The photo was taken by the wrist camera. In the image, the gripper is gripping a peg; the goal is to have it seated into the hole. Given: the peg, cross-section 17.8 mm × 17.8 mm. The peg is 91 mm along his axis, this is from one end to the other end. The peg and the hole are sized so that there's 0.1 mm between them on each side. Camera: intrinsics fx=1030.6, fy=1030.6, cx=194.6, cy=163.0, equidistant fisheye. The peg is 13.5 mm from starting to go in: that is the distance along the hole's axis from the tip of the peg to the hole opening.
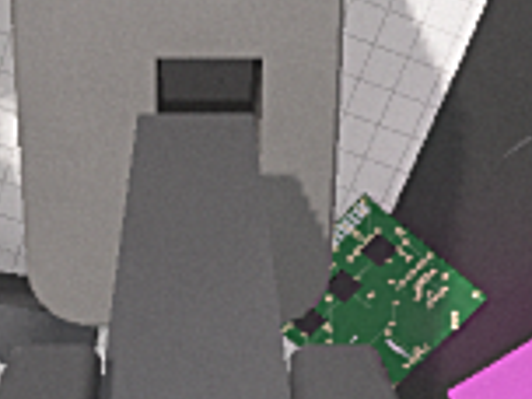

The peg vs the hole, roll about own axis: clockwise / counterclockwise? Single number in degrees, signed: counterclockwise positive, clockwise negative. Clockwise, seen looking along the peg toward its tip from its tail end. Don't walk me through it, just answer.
0.0
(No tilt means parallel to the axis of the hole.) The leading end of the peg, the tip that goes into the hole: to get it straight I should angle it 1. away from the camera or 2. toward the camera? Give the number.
1
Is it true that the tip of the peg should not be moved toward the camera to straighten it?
Yes
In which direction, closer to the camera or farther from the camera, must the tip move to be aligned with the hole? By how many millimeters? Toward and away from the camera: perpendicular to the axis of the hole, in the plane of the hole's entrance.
4.7 mm closer
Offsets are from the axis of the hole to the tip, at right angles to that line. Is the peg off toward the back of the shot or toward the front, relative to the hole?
Toward the back
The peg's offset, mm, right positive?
-2.4 mm
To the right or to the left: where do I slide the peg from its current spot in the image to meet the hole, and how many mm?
To the right, 2.4 mm
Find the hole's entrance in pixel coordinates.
(208, 108)
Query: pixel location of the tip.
(195, 163)
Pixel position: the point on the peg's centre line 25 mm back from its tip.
(195, 238)
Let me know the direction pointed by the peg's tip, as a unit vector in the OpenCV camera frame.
[0.00, -0.41, 0.91]
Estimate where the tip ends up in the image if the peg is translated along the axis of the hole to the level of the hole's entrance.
(195, 134)
